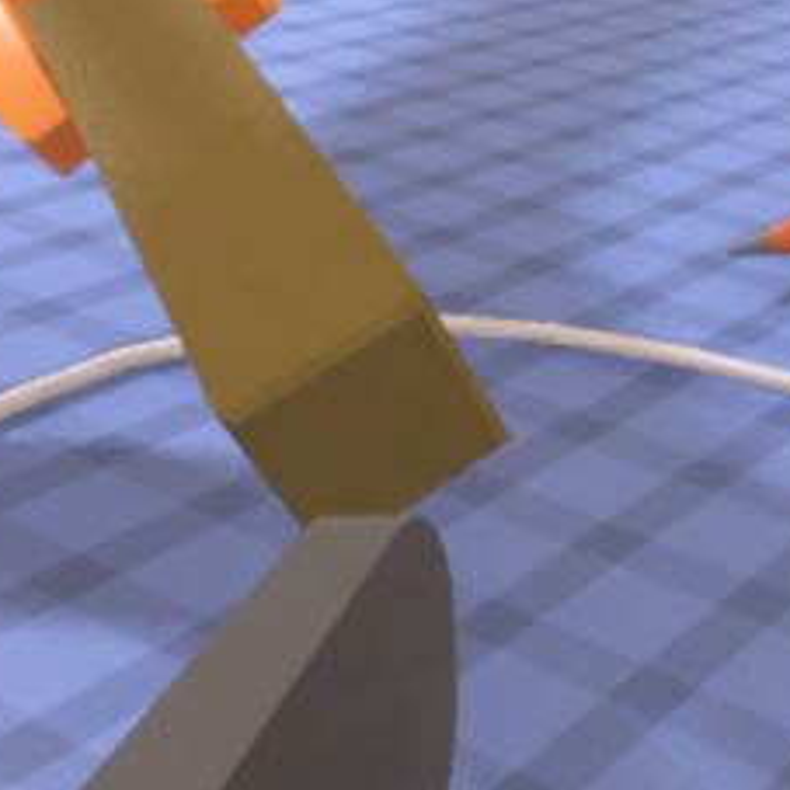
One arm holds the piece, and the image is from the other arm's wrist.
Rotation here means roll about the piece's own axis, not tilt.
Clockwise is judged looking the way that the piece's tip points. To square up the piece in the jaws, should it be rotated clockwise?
yes

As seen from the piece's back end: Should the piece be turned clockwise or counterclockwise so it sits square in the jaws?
clockwise

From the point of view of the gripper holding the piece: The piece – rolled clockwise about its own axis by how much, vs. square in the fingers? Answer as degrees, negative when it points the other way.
-10

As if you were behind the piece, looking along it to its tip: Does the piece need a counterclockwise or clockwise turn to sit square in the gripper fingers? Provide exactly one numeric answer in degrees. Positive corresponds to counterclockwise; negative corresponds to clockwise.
-10
